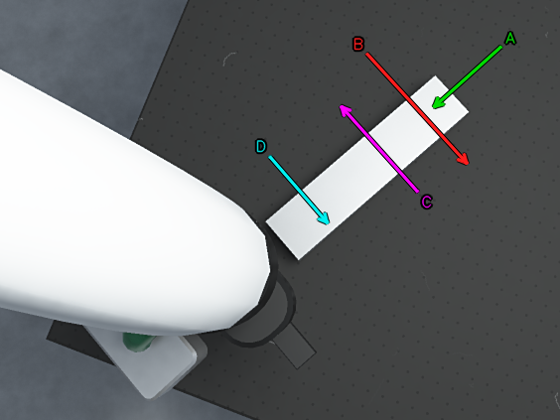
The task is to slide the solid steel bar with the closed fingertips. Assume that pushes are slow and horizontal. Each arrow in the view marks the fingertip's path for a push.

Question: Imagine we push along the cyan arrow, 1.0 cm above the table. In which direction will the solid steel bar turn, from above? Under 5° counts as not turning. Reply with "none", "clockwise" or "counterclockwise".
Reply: counterclockwise
